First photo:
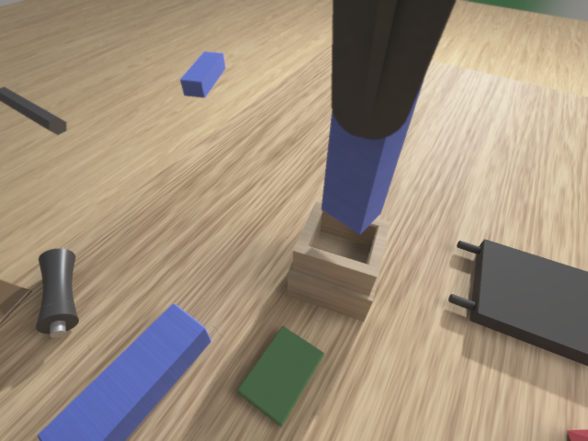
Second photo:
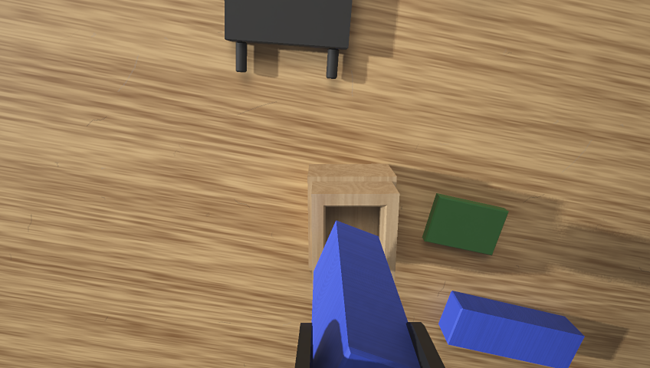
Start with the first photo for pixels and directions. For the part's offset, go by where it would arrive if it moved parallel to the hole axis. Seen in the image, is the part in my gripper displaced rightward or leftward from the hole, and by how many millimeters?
Rightward, 1.0 mm
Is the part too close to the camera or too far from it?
Too far
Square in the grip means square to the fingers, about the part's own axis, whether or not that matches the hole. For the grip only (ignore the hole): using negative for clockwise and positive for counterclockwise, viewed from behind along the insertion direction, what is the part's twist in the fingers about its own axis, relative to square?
-22°
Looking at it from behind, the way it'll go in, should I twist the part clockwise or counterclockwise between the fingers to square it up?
counterclockwise
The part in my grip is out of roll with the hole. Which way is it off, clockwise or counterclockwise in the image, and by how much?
Clockwise, by 22°.
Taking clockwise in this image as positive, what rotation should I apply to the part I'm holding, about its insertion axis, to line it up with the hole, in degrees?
-22°
